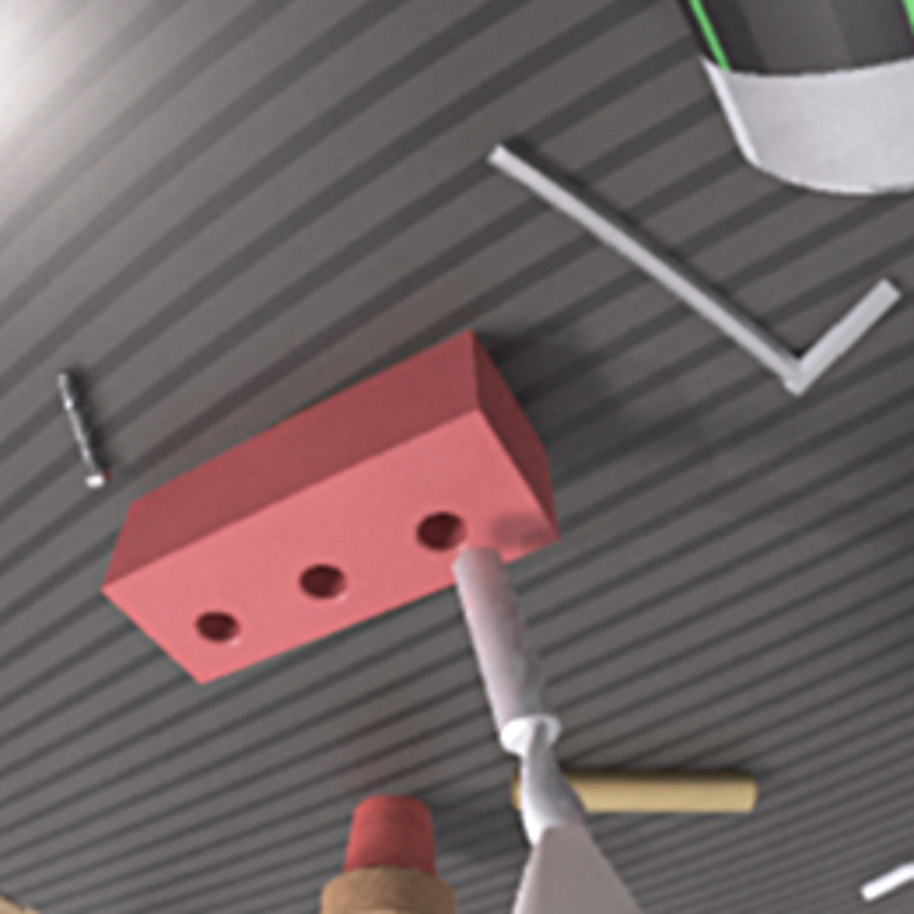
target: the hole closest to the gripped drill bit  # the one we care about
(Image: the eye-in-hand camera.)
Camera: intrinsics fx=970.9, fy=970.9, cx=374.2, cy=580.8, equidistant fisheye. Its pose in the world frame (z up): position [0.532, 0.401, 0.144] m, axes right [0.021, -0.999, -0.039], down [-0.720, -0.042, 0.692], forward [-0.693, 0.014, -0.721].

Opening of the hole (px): [443, 533]
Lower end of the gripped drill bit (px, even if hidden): [477, 561]
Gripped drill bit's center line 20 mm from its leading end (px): [506, 654]
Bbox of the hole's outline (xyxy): [417, 513, 469, 552]
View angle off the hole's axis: 41°
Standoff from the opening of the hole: 6.6 mm
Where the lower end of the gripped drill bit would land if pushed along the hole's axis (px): [475, 534]
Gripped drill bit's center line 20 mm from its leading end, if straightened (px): [482, 656]
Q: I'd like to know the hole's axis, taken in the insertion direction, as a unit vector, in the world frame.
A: [0.00, 0.00, -1.00]
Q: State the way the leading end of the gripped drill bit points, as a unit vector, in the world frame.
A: [-0.02, 0.17, -0.98]
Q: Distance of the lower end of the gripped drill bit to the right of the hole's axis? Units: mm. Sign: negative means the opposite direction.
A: 5.3
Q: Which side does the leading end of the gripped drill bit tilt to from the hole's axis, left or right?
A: Left
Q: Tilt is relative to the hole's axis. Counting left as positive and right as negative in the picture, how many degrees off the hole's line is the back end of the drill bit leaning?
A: -10°
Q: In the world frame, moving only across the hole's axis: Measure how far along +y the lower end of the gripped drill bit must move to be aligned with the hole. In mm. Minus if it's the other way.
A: 5.3
